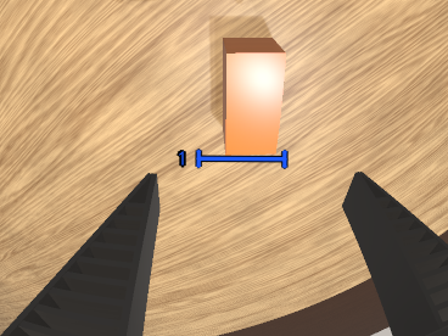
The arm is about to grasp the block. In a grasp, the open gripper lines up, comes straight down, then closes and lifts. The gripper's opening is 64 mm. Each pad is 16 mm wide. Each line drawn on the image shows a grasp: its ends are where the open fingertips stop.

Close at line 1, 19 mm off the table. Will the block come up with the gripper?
No.
